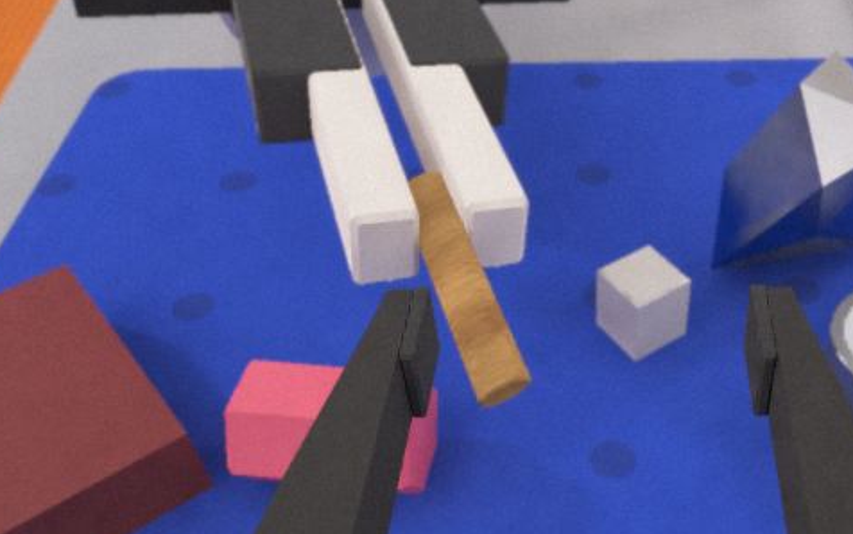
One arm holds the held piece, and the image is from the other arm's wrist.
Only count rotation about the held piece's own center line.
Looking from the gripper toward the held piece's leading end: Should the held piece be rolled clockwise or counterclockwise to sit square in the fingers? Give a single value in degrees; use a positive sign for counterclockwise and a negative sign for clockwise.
27

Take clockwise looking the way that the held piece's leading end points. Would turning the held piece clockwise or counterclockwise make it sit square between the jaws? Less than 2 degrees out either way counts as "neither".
counterclockwise

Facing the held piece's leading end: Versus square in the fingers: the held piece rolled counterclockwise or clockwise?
counterclockwise

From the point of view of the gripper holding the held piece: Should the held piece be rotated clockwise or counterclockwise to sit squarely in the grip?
counterclockwise
